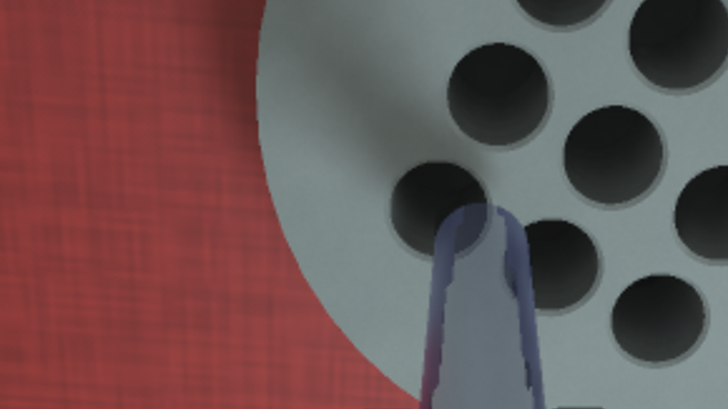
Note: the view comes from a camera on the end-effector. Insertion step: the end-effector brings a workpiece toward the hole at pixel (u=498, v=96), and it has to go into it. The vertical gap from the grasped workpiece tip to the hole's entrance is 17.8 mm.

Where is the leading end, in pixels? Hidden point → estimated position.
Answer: (481, 247)
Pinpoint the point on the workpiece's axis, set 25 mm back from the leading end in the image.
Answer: (481, 294)
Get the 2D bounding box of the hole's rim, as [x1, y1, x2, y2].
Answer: [447, 44, 548, 146]
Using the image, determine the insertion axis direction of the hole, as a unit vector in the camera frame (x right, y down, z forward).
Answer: [-0.01, -0.47, 0.88]
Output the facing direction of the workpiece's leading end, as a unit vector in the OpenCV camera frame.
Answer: [-0.01, -0.45, 0.89]
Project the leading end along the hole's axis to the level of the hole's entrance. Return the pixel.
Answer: (480, 216)
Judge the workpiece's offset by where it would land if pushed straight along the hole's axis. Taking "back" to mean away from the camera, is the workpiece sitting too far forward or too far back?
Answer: too far back
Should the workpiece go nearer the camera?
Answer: Yes
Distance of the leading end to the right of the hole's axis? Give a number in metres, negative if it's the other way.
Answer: -0.004
